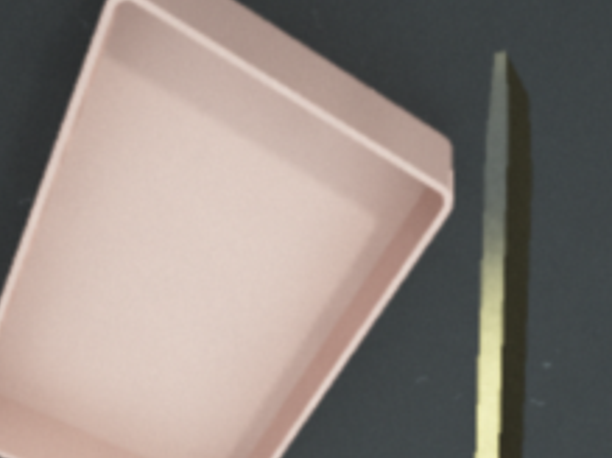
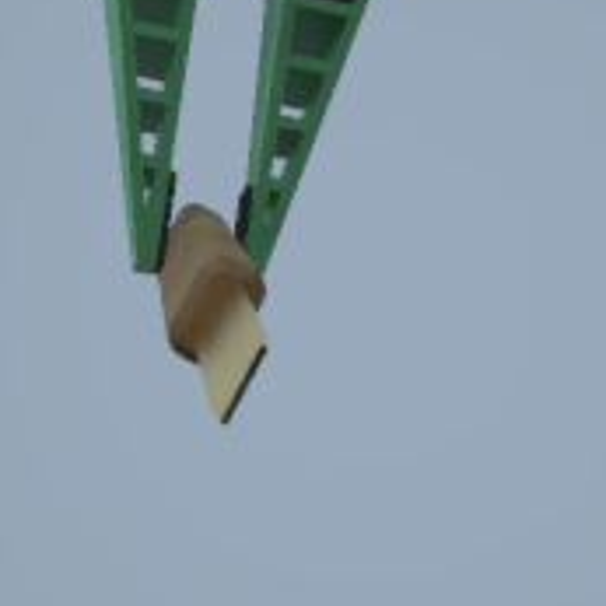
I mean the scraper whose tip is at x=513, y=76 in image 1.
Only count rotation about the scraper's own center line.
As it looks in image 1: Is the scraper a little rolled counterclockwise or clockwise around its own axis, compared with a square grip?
counterclockwise
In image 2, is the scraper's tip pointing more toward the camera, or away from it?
toward
